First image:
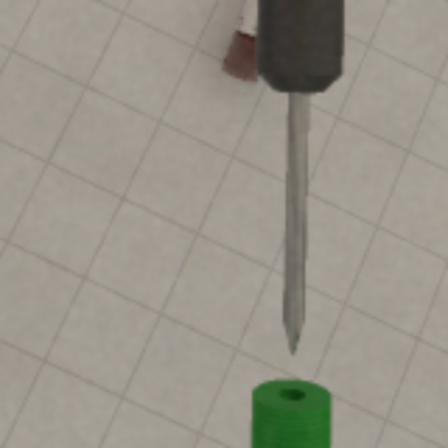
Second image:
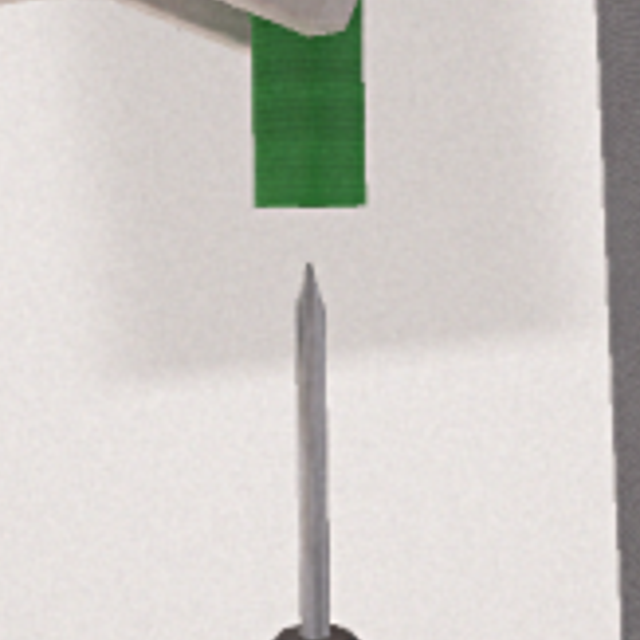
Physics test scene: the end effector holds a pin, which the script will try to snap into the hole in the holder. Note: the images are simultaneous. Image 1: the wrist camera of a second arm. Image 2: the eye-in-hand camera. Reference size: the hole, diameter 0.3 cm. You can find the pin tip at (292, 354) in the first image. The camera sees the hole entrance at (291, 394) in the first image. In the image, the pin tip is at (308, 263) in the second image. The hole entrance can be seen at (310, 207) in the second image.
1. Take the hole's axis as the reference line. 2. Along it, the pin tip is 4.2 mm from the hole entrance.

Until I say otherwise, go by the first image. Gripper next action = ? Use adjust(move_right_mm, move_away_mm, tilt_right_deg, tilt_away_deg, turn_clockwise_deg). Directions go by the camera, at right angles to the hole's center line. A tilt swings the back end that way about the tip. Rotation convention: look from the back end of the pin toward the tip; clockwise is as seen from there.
adjust(0.0, 0.2, 0, 0, 0)
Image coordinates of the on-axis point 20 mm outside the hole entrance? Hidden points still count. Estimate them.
(296, 202)
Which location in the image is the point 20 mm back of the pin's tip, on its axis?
(297, 163)
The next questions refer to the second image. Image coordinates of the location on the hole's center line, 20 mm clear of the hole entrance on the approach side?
(315, 474)
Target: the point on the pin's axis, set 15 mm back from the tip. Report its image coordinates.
(312, 463)
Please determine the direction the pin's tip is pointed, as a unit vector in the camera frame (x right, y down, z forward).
[-0.02, -1.00, 0.02]
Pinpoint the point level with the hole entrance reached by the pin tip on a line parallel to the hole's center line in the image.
(307, 207)
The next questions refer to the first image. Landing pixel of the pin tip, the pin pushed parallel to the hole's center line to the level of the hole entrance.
(292, 395)
